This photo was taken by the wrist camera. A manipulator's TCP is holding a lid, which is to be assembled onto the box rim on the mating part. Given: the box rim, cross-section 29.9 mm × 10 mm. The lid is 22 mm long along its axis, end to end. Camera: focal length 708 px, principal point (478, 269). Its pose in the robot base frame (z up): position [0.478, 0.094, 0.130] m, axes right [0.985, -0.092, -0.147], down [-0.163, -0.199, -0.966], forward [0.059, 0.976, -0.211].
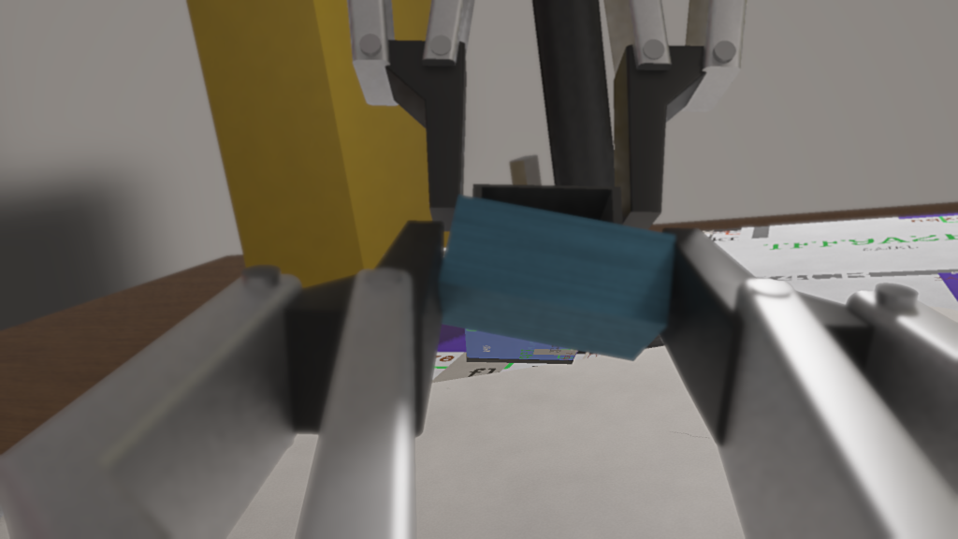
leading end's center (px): (543, 303)
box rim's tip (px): (546, 207)
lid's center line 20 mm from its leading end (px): (557, 261)
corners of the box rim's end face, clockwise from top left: (472, 183), (620, 186), (623, 232), (471, 228)
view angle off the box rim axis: 26°
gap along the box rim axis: 3.3 mm
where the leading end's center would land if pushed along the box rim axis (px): (541, 308)

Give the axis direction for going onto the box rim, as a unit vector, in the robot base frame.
[0.00, 0.85, -0.53]

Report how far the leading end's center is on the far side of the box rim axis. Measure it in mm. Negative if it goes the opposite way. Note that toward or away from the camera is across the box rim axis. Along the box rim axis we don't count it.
-20.9

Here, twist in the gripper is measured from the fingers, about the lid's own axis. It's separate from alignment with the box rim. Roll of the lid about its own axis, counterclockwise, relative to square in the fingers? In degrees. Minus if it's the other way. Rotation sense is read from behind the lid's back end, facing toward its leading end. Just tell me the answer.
-9

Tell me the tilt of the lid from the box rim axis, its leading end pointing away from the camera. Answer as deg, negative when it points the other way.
-2

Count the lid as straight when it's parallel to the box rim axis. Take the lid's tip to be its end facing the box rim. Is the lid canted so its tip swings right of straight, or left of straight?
Left

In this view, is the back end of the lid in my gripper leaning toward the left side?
No

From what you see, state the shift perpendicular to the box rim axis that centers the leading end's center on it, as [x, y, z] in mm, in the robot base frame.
[5.4, 10.9, 17.3]

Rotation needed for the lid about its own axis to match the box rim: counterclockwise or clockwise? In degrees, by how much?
counterclockwise, 10°
